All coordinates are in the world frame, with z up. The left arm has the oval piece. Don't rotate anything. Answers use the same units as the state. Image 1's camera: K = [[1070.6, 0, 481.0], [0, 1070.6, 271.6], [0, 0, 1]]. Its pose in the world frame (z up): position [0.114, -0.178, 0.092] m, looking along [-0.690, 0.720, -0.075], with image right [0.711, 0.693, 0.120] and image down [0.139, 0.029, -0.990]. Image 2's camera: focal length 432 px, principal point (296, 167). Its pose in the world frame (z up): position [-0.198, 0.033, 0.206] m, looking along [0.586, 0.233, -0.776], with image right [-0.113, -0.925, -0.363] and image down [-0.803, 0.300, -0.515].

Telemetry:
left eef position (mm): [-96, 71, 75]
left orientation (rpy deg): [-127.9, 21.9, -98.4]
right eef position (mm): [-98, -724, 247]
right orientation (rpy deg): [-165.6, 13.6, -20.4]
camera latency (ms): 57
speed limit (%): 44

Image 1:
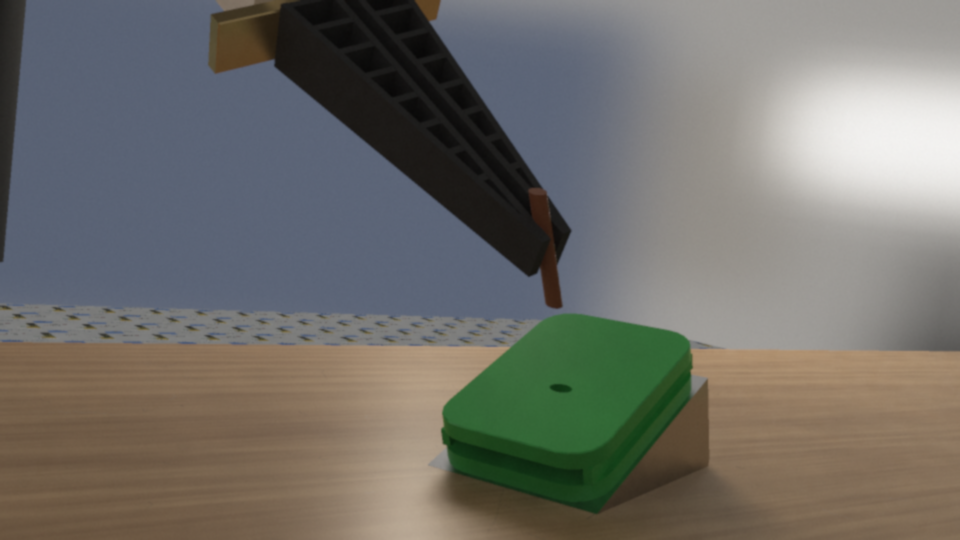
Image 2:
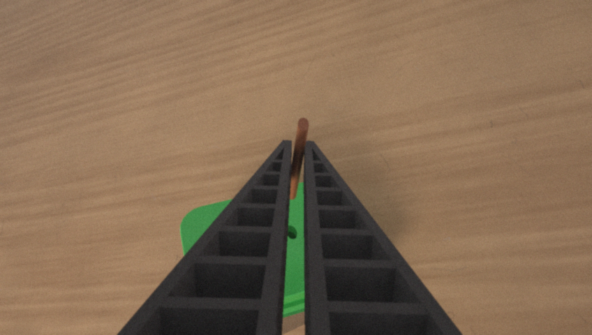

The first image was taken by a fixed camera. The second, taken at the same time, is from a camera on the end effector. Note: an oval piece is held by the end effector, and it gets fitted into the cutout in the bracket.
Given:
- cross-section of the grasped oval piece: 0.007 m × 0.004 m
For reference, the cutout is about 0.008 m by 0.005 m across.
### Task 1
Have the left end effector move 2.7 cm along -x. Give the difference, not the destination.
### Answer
[-27, 0, 0]
